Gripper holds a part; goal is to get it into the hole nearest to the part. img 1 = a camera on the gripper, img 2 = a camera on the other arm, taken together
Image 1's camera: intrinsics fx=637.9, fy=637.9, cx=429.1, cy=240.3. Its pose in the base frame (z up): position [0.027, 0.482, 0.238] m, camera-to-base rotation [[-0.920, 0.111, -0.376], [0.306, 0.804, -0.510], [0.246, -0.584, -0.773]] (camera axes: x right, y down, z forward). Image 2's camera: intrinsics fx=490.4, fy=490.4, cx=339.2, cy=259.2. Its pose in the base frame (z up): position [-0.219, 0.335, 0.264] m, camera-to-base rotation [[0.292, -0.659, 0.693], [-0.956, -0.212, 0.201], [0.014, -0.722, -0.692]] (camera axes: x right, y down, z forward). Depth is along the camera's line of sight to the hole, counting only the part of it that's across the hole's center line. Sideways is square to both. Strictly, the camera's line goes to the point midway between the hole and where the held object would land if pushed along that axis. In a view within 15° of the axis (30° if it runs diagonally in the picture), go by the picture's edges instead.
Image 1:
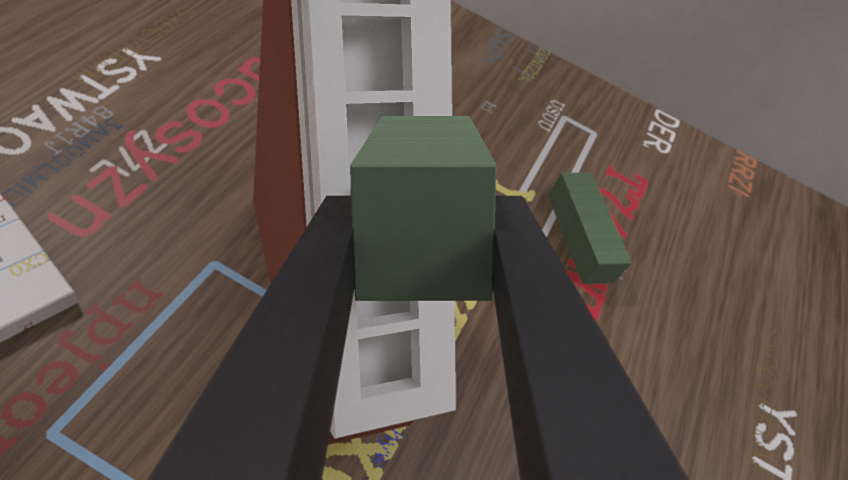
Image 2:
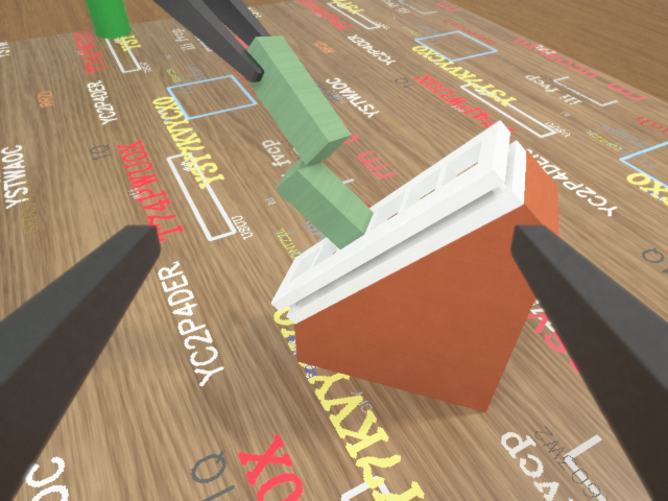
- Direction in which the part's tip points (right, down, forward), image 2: [0.57, 0.82, -0.02]
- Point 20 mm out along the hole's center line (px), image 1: (407, 143)
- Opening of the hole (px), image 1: (381, 138)
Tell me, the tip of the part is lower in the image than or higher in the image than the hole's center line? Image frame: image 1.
Lower
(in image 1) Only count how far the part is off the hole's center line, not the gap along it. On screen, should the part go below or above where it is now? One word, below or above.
above
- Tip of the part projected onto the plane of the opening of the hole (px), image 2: (386, 208)
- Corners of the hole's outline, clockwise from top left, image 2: (378, 208), (405, 190), (397, 214), (369, 232)
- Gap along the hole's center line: 40.6 mm
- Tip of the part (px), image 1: (425, 159)
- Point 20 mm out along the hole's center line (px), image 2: (359, 183)
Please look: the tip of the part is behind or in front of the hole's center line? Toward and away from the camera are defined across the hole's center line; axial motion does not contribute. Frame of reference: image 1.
In front
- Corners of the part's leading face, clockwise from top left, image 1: (382, 115), (469, 115), (467, 200), (384, 200)
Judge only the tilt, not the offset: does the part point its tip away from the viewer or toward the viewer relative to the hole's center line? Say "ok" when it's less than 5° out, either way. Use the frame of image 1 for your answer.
Away
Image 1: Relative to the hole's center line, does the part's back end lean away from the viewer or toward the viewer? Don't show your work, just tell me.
Toward
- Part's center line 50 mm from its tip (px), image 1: (423, 219)
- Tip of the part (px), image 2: (328, 150)
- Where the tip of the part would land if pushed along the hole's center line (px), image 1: (368, 145)
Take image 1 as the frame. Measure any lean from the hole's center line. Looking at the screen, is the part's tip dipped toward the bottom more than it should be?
No
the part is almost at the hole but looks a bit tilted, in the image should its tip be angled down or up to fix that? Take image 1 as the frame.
its tip should be angled down.
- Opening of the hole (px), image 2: (387, 211)
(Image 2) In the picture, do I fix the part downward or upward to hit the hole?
Fix it downward in the picture.
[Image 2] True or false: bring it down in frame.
True
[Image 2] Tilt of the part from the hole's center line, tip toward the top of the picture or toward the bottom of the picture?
Down
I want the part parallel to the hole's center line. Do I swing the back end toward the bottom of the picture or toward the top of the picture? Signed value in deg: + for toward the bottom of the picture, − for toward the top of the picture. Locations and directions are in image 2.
10
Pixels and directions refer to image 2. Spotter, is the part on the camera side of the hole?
No
